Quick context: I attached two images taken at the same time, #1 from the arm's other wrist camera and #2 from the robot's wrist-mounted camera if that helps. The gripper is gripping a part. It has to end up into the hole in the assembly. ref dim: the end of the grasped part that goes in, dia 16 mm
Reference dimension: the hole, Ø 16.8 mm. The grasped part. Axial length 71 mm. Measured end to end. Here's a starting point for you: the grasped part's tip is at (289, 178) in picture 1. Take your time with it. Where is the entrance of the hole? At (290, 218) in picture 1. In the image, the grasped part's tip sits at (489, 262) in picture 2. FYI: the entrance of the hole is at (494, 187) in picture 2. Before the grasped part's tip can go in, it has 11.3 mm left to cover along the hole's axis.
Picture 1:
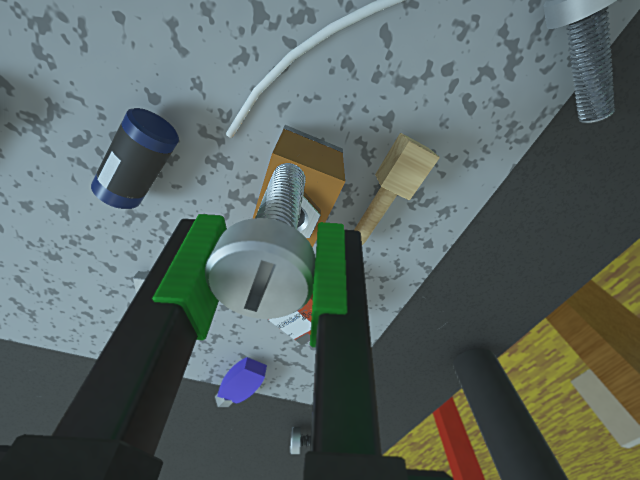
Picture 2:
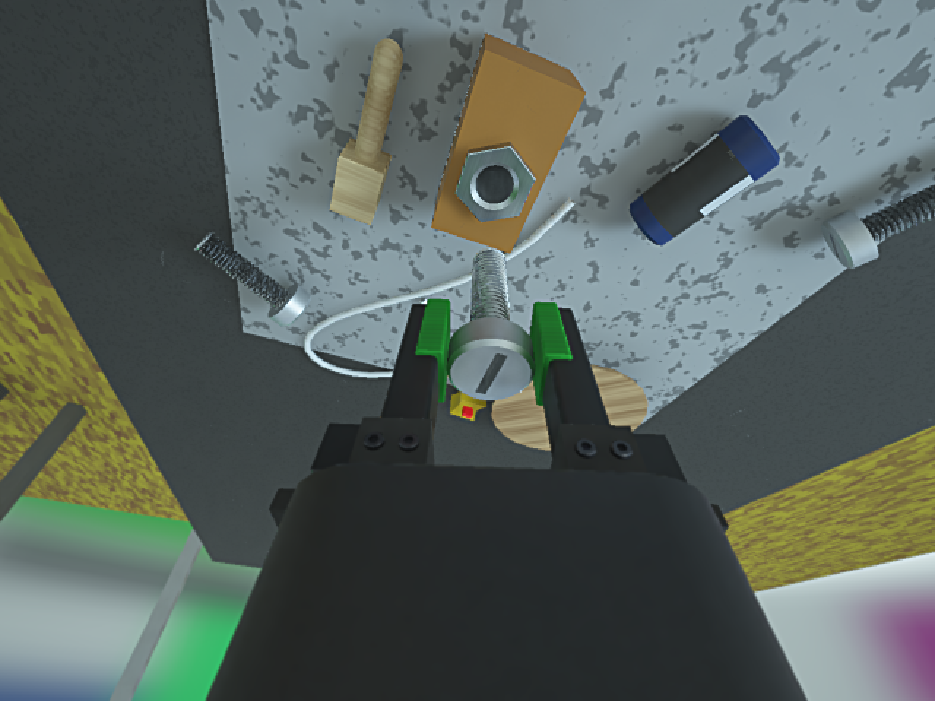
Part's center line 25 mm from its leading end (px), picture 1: (281, 204)
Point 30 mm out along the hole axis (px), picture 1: (283, 252)
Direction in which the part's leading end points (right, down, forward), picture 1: [0.03, -0.60, 0.80]
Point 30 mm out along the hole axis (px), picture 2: (495, 219)
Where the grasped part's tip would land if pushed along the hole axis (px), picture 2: (489, 249)
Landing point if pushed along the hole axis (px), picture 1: (291, 168)

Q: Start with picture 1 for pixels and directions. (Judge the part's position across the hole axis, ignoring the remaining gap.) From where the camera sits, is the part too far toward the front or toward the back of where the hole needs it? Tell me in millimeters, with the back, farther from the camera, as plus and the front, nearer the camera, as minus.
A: -29.9 mm

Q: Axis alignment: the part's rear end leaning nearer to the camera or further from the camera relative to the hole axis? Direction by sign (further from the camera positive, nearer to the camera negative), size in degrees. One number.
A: 0.0

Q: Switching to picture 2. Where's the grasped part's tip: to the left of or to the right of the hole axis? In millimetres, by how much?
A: 2.9 mm left

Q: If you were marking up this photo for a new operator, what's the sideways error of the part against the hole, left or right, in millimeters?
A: Left, 2.9 mm

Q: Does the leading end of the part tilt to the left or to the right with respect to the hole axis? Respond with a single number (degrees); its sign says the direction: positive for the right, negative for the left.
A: 0.0
